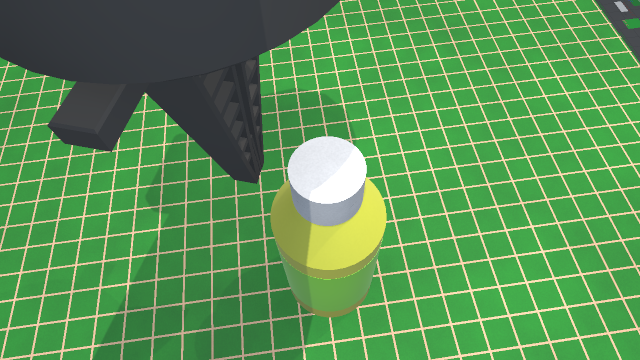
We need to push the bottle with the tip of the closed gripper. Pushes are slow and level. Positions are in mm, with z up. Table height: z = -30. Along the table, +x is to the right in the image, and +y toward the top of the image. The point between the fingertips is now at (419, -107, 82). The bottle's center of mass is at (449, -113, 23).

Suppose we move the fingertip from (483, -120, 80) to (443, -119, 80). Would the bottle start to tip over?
Yes
